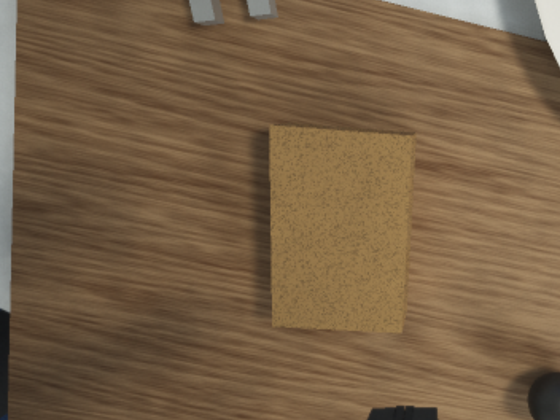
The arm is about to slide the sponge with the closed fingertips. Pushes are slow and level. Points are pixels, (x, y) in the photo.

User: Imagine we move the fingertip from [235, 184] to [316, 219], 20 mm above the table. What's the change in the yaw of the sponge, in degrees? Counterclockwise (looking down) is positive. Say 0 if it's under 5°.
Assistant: 0
